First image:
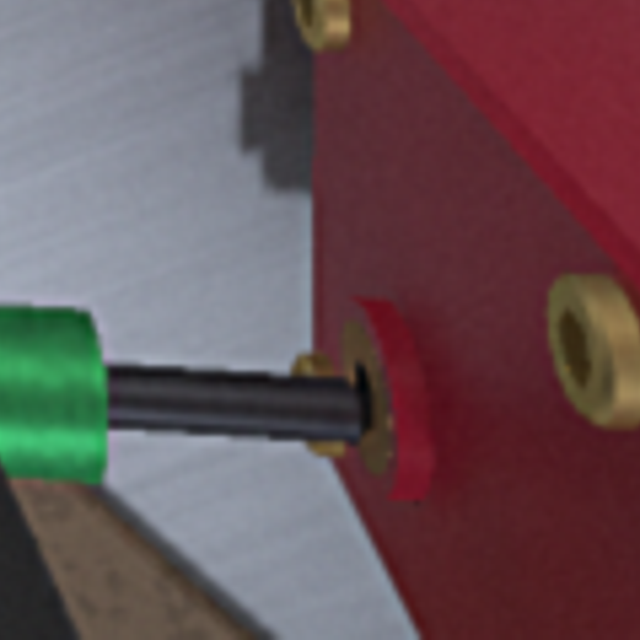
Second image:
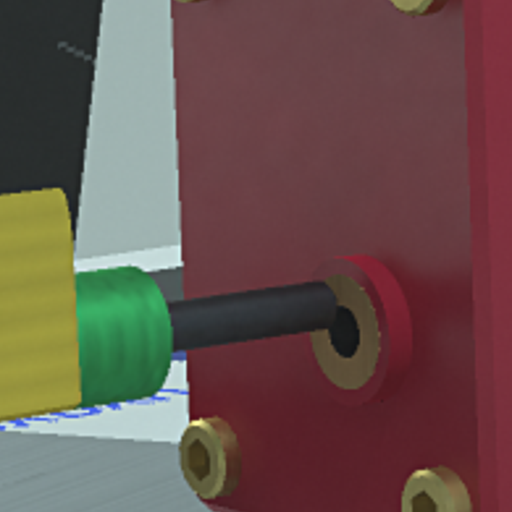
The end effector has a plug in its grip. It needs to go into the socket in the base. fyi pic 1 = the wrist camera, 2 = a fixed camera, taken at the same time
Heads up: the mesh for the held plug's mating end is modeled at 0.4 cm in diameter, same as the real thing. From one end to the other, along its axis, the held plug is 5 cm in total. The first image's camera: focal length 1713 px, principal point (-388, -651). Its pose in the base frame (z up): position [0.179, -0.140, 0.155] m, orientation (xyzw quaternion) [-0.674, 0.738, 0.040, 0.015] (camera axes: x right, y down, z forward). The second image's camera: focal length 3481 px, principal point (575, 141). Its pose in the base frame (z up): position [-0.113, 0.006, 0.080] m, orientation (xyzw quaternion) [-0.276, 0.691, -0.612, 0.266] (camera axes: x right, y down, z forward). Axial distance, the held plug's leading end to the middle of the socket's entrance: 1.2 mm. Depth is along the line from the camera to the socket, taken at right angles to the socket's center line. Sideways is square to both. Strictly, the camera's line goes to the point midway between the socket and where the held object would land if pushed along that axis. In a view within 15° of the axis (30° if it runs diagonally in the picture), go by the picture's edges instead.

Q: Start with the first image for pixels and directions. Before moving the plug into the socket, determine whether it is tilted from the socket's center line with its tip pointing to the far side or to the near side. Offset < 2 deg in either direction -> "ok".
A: ok
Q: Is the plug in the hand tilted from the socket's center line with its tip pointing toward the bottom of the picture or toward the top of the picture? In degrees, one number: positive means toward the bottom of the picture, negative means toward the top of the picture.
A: 1.2
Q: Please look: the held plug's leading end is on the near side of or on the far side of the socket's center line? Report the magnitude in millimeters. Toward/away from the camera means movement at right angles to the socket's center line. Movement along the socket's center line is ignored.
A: 2.2 mm to the near side
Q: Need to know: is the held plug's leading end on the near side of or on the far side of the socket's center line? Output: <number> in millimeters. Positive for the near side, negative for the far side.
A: 2.2
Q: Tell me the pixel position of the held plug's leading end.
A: (359, 411)
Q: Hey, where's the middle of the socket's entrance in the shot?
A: (364, 395)
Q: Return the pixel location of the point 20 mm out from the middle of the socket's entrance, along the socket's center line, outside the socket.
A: (73, 384)
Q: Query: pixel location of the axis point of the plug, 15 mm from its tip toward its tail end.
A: (136, 397)
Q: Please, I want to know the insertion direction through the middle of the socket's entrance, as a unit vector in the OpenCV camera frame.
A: [1.00, -0.01, -0.08]
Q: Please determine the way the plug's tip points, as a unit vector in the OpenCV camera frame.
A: [1.00, 0.02, -0.08]
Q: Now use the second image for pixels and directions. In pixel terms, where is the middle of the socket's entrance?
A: (344, 332)
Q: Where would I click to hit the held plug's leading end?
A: (328, 304)
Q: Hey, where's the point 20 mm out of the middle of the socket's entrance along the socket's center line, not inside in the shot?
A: (135, 365)
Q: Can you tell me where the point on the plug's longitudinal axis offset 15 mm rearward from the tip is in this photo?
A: (169, 327)
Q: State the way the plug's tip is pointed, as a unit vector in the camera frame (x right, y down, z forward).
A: [0.78, -0.09, 0.62]
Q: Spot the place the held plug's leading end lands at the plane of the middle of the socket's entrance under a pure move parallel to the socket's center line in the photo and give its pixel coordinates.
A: (339, 302)
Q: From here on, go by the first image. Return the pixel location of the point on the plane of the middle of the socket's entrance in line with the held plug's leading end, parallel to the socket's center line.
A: (377, 412)
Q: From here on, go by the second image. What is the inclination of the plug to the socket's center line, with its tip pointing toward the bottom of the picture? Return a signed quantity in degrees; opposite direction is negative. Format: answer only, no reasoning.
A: 0.2
